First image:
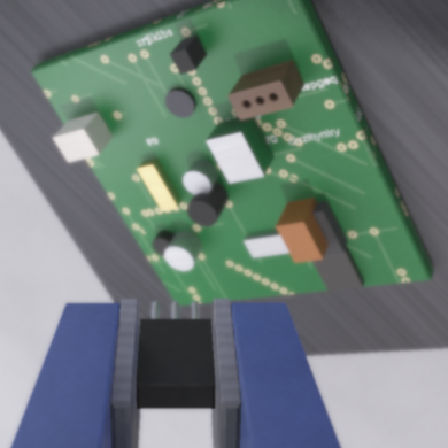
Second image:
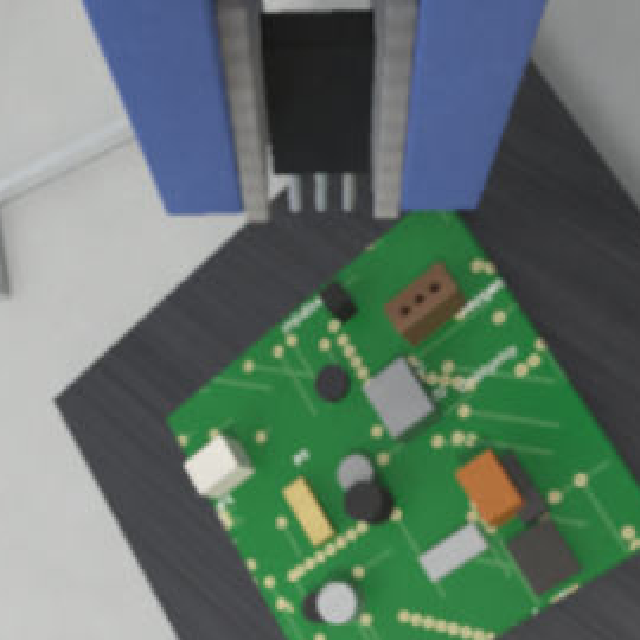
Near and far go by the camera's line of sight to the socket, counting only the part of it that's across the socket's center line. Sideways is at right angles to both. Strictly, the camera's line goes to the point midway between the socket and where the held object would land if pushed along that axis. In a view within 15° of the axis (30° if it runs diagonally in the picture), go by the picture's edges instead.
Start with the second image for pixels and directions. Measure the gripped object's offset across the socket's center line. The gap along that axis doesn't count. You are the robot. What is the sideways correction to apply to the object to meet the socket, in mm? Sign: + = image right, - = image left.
-2.8 mm
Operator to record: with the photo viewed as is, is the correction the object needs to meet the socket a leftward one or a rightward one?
Leftward
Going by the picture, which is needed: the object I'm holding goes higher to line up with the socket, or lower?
higher
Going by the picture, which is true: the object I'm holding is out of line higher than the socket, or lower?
lower
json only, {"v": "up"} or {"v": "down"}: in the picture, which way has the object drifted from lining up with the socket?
{"v": "down"}
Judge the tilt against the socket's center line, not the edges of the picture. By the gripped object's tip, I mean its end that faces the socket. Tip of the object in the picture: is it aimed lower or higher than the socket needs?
lower
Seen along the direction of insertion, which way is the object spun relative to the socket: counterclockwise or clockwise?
It's spun clockwise.
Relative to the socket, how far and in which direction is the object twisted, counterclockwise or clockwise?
It's twisted 27° clockwise.
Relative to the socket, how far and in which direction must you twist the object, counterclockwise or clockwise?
Twist it 27° counterclockwise.
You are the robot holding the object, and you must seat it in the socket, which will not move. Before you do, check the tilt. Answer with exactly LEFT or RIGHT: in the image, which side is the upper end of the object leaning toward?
RIGHT
